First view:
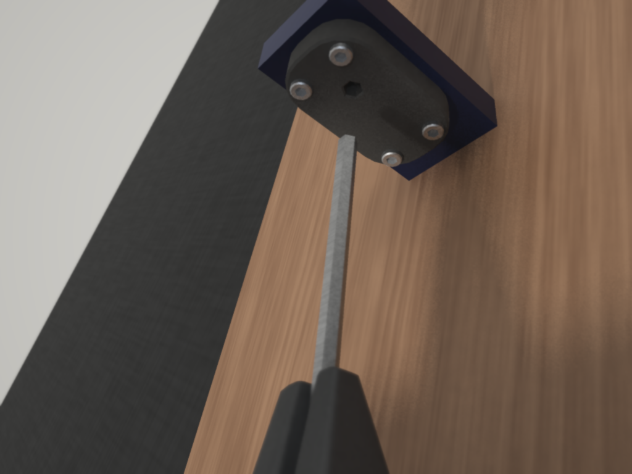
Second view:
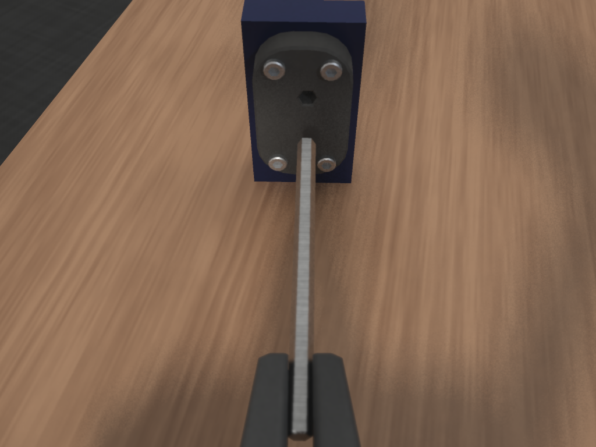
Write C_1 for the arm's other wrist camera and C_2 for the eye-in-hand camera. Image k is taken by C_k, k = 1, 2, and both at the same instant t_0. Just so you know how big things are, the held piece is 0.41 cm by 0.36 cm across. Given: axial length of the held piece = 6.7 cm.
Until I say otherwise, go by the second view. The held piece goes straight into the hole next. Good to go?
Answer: Yes. It's lined up and straight, so push it straight in.
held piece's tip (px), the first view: (348, 140)
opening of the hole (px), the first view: (352, 90)
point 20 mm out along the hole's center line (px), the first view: (346, 152)
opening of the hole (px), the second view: (307, 98)
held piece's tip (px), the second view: (306, 143)
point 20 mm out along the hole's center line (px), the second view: (306, 154)
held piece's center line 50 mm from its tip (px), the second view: (301, 339)
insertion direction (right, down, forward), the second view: [0.03, -0.76, 0.65]
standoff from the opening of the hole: 16 mm
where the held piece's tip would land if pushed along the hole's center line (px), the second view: (307, 98)
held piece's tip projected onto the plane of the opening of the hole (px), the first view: (353, 90)
